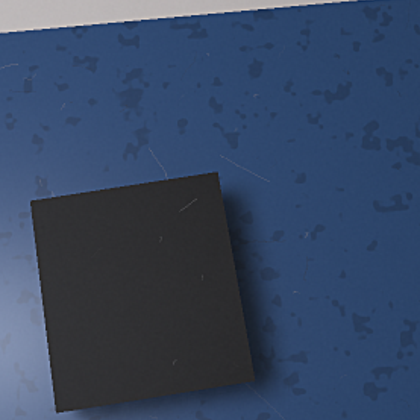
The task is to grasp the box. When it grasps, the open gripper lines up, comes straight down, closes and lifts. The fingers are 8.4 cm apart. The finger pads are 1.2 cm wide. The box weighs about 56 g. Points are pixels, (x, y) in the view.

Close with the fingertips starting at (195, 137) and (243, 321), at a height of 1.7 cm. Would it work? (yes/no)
no
